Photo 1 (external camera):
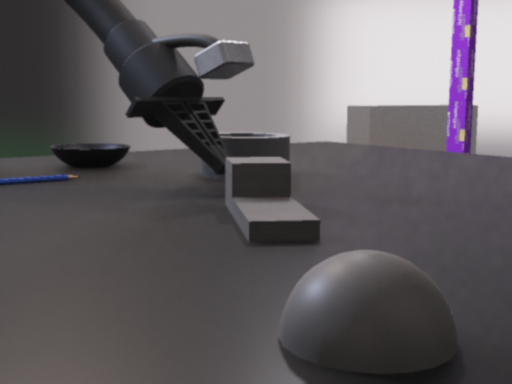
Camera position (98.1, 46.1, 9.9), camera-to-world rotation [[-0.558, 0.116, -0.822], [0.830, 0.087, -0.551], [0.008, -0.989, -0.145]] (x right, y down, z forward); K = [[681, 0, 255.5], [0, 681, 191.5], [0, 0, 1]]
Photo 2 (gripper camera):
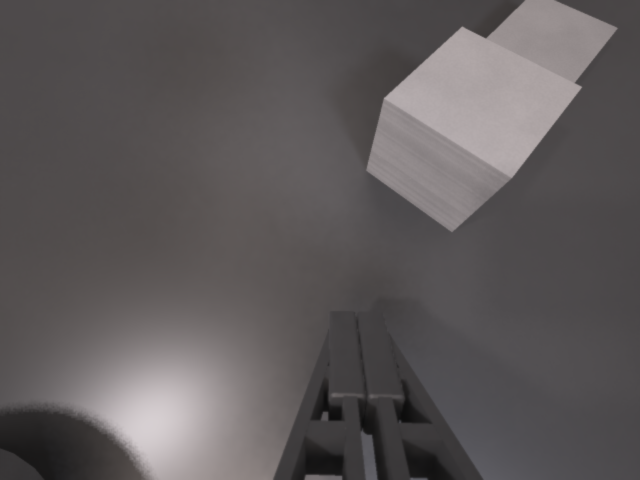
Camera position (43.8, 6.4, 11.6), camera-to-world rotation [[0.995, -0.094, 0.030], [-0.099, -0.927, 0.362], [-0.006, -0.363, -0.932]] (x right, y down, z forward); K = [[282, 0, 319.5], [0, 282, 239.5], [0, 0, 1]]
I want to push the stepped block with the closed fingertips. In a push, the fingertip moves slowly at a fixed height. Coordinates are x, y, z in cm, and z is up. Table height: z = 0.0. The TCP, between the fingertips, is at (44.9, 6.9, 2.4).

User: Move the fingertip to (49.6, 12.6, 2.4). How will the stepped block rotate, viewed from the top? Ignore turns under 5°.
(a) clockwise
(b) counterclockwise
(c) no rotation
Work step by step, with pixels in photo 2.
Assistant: The push goes from (354, 328) to (453, 163).
In photo 2, it goes mostly up.
The center of mass is at (487, 104). Projected to the push's height, it's at (498, 88).
The push's line passes through the center of mass.
Pushing up, through the center of mass, slides it with almost no turn.
Answer: c

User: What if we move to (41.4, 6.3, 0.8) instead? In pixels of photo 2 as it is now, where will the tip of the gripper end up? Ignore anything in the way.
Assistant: (253, 361)

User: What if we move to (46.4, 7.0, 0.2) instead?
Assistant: (386, 327)
